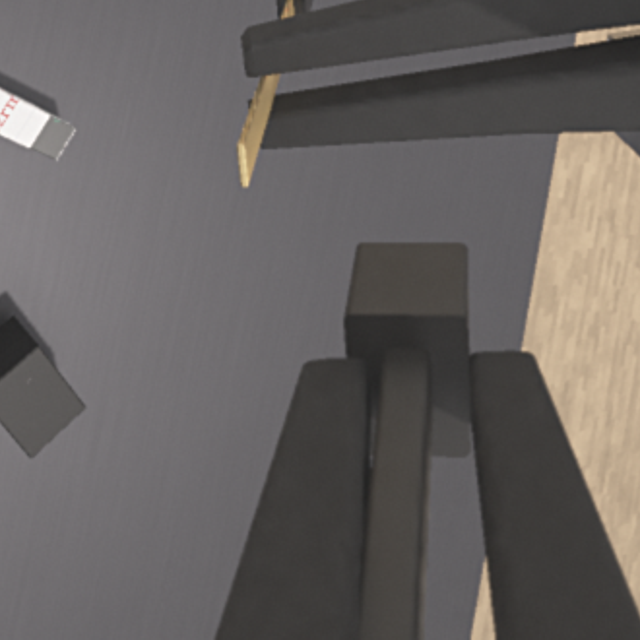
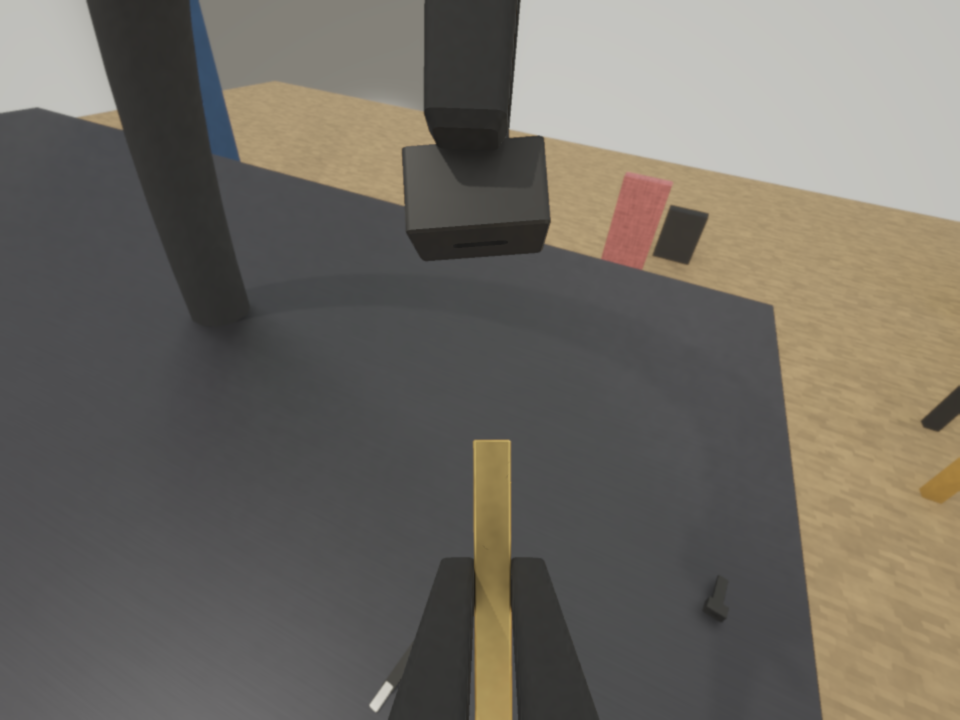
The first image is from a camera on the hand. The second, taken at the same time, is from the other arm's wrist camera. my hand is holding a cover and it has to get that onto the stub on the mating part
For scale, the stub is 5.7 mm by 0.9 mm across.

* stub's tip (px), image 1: (242, 166)
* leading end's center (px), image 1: (414, 307)
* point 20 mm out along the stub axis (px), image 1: (208, 273)
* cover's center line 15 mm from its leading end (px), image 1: (403, 453)
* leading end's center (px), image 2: (480, 244)
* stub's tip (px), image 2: (491, 440)
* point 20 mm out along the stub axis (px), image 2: (491, 309)
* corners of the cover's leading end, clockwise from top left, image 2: (404, 233), (552, 221), (542, 253), (421, 262)
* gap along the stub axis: 25.1 mm
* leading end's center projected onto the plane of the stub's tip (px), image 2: (481, 472)
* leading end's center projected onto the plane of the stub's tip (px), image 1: (408, 166)
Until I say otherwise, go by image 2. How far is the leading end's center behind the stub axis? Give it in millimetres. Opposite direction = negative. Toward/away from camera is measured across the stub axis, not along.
-19.5
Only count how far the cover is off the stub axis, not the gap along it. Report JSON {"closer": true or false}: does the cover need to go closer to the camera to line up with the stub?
{"closer": false}
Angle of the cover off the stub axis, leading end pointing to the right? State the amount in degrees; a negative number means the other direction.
+3
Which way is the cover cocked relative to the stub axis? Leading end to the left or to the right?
right
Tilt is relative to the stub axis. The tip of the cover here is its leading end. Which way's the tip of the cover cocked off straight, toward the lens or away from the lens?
Toward
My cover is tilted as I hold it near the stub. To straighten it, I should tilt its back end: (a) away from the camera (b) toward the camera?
b
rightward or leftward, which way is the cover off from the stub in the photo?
leftward
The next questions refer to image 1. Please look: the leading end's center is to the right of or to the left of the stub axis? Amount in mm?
19.4 mm right
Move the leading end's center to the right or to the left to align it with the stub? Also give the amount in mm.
19.4 mm left
